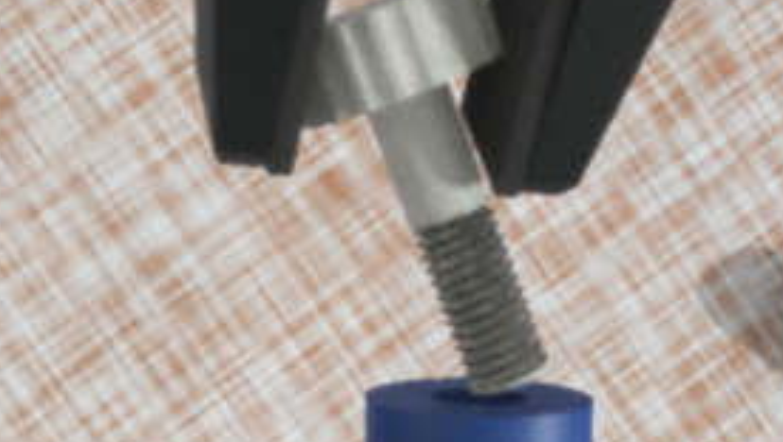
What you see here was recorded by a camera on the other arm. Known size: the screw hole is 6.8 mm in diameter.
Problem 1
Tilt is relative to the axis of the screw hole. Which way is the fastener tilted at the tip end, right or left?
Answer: Right

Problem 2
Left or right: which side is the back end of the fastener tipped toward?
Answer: Left

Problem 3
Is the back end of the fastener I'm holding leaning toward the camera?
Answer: Yes.

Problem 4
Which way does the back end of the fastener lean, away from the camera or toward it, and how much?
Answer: Toward the camera, 4.1 degrees.

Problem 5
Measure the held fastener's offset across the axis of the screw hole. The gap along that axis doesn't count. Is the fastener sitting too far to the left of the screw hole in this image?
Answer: No
